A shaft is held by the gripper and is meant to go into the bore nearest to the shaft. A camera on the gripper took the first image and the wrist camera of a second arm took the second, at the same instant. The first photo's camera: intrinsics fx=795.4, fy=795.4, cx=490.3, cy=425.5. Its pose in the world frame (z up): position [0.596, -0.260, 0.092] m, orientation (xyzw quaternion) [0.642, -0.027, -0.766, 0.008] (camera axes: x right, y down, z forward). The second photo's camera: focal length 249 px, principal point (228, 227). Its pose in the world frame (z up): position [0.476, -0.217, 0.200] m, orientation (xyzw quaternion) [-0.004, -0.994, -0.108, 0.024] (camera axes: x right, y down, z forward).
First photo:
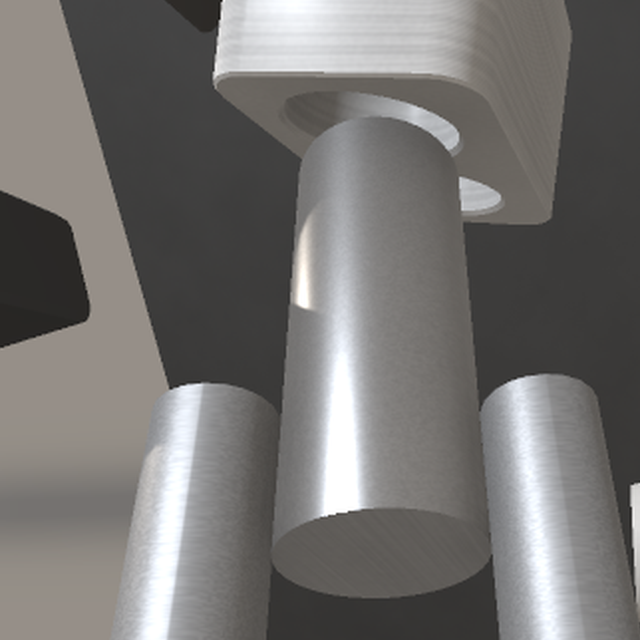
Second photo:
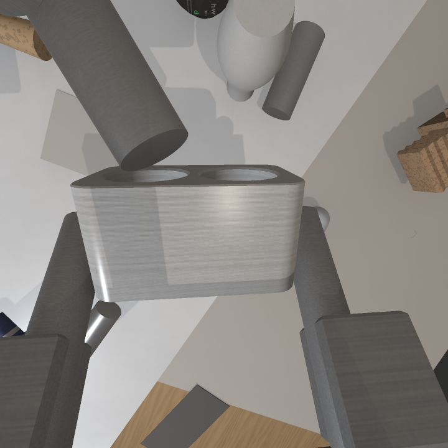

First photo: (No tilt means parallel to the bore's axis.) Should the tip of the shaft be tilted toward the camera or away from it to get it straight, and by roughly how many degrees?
Toward the camera, 34°
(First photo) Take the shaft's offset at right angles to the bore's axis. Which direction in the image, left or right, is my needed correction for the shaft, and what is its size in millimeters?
Left, 1.8 mm
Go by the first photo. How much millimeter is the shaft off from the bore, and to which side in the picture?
1.8 mm to the right
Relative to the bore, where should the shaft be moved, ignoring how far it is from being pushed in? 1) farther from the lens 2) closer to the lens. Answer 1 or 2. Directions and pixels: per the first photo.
2
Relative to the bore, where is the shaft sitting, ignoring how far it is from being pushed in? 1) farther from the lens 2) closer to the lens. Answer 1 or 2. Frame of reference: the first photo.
1
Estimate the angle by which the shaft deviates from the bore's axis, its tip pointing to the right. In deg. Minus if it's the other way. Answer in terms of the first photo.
-4
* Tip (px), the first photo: (380, 185)
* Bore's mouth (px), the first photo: (372, 131)
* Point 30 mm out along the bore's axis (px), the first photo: (346, 355)
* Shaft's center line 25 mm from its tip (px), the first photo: (381, 325)
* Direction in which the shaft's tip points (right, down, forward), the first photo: [-0.08, -0.84, 0.54]
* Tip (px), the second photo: (155, 151)
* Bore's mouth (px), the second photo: (147, 173)
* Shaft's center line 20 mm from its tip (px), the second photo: (117, 88)
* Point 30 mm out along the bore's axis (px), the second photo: (133, 51)
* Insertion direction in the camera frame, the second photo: [0.00, 0.93, 0.37]
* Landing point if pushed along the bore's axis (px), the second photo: (158, 173)
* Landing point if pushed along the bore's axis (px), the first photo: (385, 139)
